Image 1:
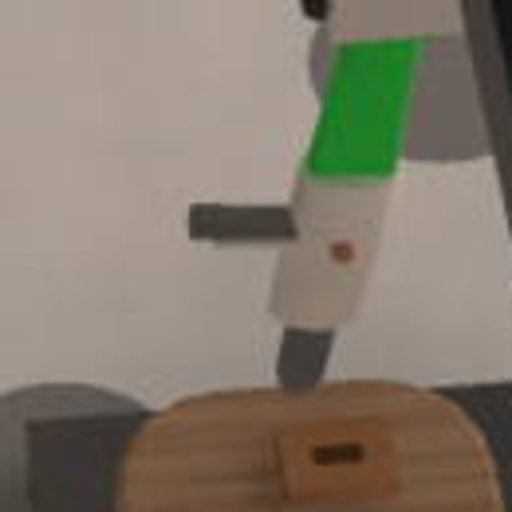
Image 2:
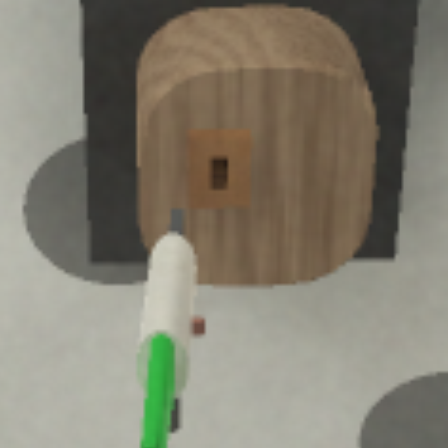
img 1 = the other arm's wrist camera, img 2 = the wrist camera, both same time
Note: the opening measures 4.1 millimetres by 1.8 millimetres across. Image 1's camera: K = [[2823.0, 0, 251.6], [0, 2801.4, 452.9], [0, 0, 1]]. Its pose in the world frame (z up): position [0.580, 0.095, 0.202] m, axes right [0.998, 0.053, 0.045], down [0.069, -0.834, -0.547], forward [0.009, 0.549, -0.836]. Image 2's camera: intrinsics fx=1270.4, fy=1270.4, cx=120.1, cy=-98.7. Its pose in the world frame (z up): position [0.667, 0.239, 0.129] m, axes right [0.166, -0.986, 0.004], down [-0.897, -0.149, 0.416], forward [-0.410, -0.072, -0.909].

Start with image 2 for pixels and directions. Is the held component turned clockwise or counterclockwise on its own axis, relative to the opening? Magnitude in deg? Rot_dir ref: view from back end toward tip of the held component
0 deg
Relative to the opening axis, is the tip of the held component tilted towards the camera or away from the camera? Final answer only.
away
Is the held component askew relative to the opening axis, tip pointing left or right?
right
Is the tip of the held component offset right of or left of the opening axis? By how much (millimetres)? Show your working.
Tip at (178, 215), opening at (219, 173)
Gap along the axis ≈ 3.0 mm
Pushed straight in, it lands at (177, 197)
Its miss has a component of 44.2 px left
Scale that way ≈ 9.53 px/mm
Offset = 44.2 / 9.53 = 4.6 mm
Answer: left, 4.6 mm
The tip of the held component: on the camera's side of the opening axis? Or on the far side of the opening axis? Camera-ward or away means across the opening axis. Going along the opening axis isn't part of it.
far side
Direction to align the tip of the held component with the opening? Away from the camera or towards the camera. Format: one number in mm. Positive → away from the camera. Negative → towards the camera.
-2.5
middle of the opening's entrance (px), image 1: (337, 454)
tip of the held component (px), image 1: (295, 389)
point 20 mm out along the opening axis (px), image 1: (357, 301)
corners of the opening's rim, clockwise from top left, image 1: (310, 447), (362, 442), (365, 461), (313, 466)
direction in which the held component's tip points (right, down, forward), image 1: [-0.15, 0.64, 0.76]
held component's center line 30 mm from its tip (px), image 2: (157, 414)
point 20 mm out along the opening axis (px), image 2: (236, 309)
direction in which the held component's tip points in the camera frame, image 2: [0.10, -0.30, 0.95]
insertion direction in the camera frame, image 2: [0.00, -0.42, 0.91]
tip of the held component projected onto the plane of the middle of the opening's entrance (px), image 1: (292, 410)
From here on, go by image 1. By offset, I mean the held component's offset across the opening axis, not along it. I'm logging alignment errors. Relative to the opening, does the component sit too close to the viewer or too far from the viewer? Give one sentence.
It sits too far from the viewer.
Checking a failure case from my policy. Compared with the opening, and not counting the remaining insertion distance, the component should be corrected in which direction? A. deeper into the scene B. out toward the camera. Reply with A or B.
B
